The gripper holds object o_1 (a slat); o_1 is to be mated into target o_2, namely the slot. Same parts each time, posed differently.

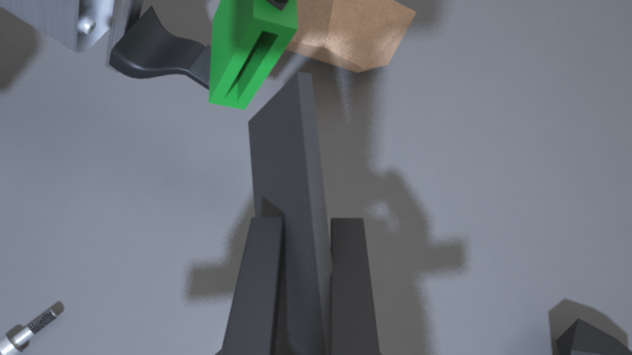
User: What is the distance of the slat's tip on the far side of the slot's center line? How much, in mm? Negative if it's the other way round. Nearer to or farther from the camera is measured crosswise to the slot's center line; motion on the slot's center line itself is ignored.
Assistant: -4
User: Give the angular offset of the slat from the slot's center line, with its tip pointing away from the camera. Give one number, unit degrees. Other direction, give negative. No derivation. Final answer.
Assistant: -9
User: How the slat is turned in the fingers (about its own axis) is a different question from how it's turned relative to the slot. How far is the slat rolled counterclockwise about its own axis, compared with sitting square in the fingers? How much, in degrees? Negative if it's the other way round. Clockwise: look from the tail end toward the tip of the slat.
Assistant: -29
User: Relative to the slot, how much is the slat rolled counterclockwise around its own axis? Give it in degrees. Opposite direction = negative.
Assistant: -1
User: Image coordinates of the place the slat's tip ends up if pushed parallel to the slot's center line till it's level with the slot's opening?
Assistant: (275, 63)
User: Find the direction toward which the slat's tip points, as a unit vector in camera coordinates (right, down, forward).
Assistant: [-0.10, -0.97, 0.23]

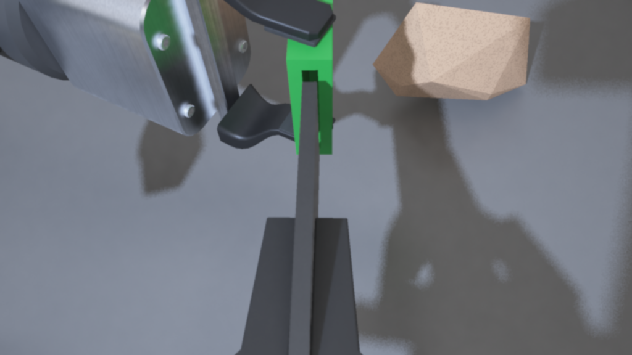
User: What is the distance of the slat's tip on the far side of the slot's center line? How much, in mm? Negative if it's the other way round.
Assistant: 0
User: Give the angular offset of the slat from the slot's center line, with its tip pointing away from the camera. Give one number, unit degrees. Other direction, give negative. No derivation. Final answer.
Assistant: 0
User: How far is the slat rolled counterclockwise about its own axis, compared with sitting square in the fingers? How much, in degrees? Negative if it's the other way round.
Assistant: 0
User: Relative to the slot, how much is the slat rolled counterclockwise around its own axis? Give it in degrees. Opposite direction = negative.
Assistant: 0
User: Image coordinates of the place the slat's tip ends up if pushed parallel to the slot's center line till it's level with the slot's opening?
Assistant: (312, 113)
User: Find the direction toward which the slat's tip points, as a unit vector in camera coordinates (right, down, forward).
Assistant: [0.03, -0.84, 0.54]

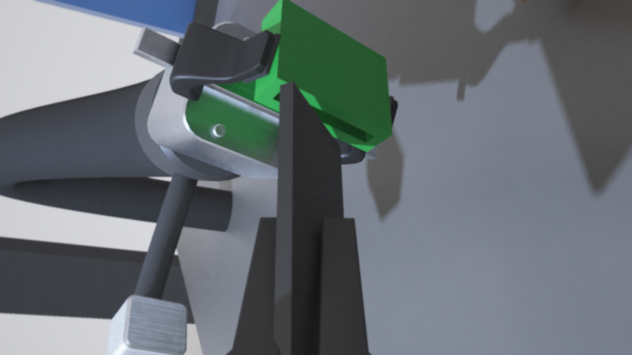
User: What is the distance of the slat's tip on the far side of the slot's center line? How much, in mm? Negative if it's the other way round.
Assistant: -5
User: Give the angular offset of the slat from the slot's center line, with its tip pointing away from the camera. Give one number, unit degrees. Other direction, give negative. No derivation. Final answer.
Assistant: -2
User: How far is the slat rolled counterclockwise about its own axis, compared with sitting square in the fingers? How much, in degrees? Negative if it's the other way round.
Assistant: 21
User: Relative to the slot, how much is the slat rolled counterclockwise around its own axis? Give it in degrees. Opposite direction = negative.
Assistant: -30
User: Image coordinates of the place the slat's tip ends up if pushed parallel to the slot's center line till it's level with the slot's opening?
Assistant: (313, 108)
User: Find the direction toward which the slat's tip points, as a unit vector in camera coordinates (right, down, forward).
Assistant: [-0.01, -0.87, 0.50]

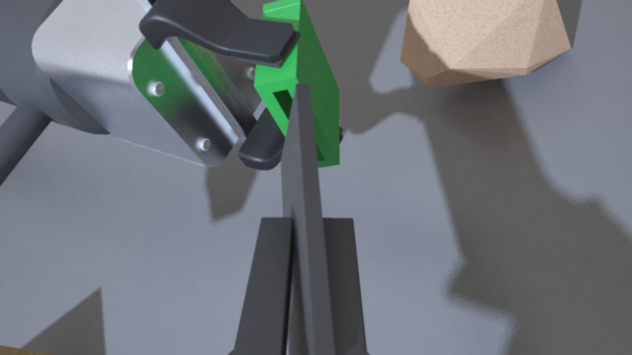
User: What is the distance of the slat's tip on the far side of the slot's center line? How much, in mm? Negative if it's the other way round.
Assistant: -3
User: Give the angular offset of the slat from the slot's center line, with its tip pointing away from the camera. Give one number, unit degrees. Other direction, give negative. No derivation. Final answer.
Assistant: 2
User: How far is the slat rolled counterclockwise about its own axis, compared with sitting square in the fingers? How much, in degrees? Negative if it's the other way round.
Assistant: -12
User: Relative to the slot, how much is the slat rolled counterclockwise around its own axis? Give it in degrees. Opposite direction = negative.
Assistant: -28
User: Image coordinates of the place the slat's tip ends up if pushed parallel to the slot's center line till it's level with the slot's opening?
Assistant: (294, 122)
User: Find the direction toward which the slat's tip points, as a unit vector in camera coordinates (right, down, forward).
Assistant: [-0.07, -0.82, 0.57]

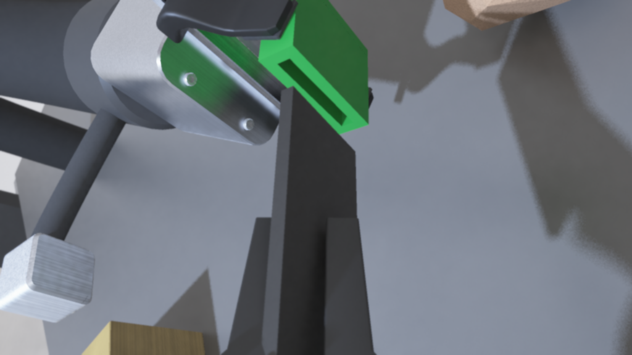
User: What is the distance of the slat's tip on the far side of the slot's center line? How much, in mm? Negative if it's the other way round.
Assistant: -2
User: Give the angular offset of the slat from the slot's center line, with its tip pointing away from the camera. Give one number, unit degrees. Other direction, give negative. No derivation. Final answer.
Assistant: 3
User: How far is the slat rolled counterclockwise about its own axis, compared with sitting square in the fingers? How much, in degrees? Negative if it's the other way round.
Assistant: 30
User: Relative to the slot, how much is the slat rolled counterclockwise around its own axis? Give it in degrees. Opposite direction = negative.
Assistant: -2
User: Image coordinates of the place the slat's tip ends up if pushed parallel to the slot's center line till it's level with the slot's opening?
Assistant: (322, 91)
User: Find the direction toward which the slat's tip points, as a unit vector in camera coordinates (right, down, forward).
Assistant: [0.03, -0.84, 0.54]

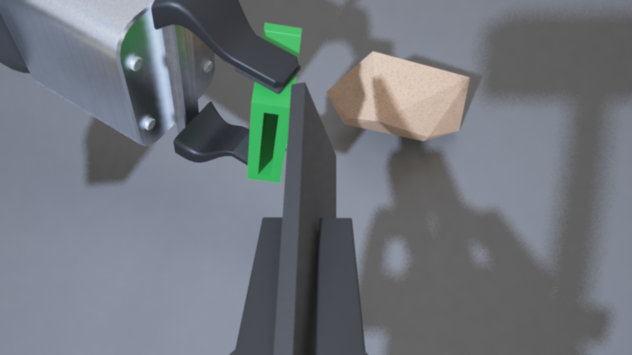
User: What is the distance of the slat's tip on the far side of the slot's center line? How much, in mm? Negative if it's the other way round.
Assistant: -20
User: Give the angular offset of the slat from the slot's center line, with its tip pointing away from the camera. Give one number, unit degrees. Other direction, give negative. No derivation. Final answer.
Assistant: 1
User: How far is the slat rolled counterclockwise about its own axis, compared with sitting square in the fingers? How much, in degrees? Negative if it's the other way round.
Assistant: 14
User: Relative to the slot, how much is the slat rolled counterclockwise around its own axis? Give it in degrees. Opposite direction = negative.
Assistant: 24
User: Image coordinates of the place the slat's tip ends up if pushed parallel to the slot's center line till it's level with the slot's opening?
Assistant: (316, 117)
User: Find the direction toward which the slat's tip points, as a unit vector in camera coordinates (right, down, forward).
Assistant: [0.03, -0.84, 0.54]

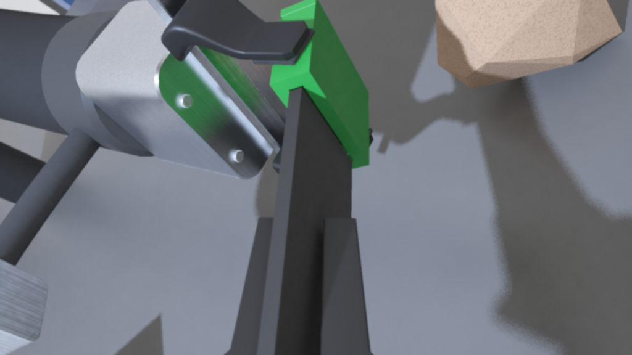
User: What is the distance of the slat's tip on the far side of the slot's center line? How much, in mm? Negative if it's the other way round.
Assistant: 0
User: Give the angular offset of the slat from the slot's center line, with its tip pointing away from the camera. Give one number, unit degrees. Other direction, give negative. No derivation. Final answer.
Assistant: 0
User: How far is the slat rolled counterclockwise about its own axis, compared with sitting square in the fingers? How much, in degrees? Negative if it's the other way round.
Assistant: 25
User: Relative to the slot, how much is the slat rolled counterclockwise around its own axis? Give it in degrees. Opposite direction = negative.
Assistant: 0
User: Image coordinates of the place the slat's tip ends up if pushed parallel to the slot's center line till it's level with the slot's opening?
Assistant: (323, 128)
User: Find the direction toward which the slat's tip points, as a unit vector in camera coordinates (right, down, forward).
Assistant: [0.06, -0.80, 0.59]

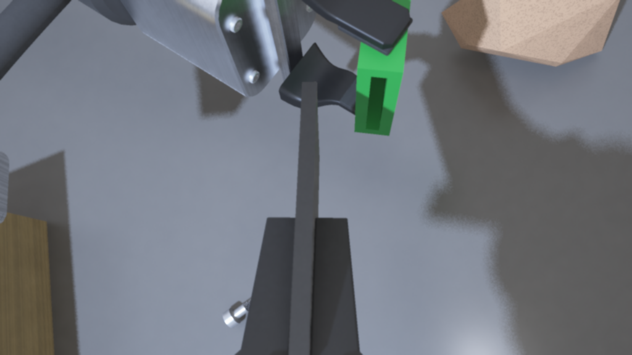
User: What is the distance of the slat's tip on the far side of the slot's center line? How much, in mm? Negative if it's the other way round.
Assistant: -3
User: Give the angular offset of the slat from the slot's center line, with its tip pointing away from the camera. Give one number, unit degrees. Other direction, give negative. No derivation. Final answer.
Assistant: 15
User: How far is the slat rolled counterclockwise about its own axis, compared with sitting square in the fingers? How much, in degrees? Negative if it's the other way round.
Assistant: 0
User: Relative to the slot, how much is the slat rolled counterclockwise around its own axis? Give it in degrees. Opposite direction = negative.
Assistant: 0
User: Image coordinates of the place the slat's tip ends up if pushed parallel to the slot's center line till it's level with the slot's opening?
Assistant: (316, 94)
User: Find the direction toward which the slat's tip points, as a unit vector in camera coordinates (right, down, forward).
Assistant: [0.03, -0.84, 0.54]
